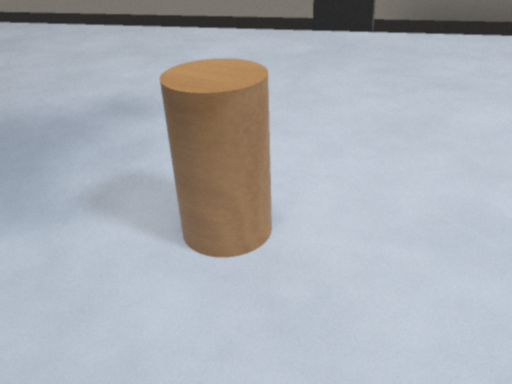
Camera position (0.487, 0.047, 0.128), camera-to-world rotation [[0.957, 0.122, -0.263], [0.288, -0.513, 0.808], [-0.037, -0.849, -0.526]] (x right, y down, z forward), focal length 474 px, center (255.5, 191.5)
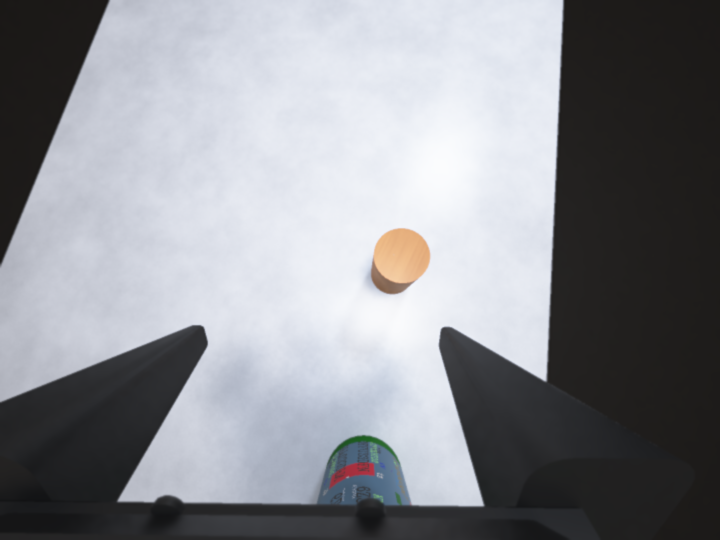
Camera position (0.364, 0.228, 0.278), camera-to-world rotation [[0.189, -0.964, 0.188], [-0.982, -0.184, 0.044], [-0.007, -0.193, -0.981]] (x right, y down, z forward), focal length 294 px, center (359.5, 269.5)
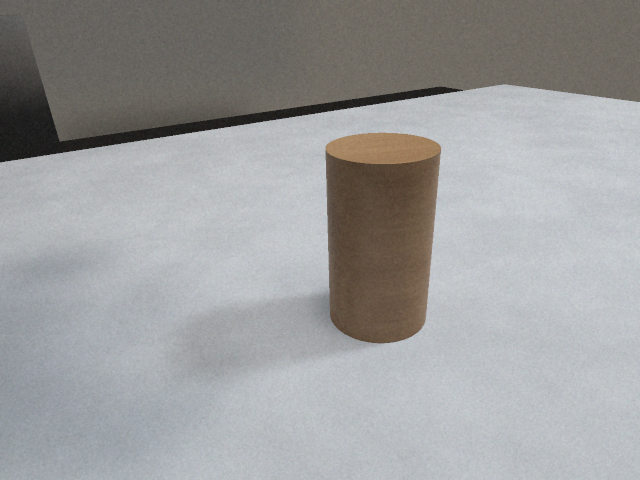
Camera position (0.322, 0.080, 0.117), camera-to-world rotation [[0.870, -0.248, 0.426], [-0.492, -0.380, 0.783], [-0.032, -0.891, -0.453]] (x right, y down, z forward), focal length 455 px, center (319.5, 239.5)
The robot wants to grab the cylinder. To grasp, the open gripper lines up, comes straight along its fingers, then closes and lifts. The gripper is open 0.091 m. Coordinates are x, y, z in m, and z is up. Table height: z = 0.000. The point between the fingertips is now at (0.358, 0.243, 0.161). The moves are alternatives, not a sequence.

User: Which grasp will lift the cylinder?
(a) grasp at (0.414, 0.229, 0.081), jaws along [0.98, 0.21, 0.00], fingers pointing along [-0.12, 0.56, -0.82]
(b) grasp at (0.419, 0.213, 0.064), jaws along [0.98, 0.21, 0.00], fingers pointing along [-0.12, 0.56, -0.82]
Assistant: (b)
